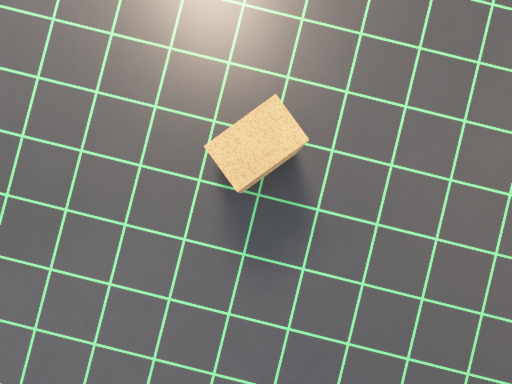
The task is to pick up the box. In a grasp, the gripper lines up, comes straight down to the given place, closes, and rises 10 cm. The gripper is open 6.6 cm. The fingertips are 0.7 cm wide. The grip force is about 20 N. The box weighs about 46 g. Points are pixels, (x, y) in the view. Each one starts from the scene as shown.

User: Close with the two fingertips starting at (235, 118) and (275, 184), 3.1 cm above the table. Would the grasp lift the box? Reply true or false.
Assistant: true

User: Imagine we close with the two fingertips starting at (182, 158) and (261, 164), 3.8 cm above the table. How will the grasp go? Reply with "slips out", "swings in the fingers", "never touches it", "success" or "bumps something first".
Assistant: bumps something first

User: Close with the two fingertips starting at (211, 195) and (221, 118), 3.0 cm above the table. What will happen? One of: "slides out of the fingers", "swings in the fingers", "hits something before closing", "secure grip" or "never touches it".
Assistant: slides out of the fingers

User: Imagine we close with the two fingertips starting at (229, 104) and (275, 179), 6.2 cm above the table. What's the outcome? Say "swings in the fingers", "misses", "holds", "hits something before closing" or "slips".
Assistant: holds

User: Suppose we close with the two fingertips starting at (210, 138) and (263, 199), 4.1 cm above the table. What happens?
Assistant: It's held firmly, and lifts cleanly.

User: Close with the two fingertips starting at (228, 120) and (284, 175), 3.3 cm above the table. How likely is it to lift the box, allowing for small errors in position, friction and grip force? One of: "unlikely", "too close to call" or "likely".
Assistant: likely

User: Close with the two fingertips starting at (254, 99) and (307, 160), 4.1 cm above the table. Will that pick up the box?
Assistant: Yes.

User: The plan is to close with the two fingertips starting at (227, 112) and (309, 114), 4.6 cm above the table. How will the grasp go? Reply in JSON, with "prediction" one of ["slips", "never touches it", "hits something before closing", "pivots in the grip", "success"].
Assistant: {"prediction": "slips"}

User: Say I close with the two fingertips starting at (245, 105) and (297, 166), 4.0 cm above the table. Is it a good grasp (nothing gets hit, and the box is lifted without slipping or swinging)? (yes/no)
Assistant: yes
